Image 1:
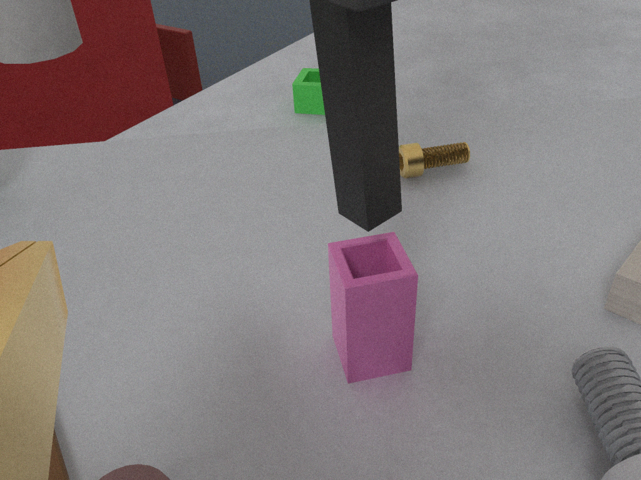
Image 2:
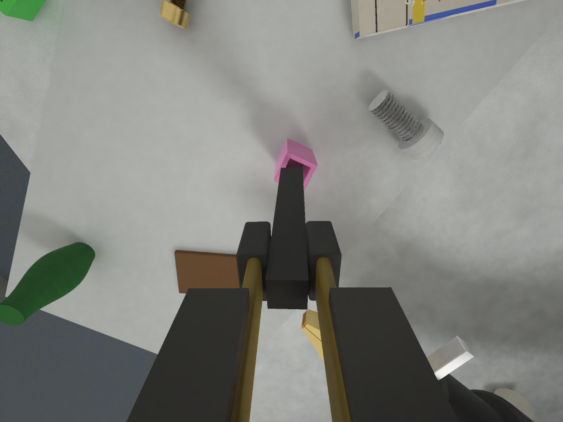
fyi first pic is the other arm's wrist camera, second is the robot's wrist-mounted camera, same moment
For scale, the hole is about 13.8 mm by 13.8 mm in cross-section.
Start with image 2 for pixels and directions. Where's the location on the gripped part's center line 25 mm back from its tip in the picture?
x=290, y=198

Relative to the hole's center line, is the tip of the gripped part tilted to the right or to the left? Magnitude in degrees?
2 degrees right

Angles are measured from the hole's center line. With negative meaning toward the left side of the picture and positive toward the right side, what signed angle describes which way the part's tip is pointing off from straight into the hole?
+2°

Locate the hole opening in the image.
x=295, y=173

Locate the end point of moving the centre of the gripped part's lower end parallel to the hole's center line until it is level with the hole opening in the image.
x=291, y=170

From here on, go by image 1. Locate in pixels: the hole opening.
x=371, y=257

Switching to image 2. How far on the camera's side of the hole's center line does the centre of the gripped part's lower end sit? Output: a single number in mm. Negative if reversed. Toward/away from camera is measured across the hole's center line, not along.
1.9

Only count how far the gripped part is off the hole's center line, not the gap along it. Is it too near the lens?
Yes

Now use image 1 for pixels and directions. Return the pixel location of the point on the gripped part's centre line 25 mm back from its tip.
x=362, y=129

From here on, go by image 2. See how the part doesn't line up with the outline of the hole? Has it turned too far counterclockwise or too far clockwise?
counterclockwise

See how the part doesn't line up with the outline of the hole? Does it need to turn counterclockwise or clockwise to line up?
clockwise

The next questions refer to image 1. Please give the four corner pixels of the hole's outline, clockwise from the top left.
x=341, y=247, x=387, y=239, x=402, y=268, x=353, y=277

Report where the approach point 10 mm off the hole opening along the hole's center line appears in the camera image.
x=371, y=228

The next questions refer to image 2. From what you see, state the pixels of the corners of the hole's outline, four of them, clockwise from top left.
x=290, y=158, x=310, y=167, x=300, y=187, x=280, y=178

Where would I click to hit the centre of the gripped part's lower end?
x=291, y=177

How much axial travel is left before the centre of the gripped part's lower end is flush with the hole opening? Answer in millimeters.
13.4 mm

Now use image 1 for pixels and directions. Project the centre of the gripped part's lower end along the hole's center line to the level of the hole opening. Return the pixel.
x=369, y=250

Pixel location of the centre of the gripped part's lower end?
x=370, y=212

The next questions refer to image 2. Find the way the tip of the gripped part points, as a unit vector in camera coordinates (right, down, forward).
[0.05, -0.51, 0.86]

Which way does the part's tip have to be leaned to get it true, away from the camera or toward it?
Away

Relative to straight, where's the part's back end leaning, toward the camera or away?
It's leaning away from the camera.

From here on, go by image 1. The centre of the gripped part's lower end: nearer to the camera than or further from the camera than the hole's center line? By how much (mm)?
3.0 mm further

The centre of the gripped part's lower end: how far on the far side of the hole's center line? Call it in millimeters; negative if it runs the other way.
3.0
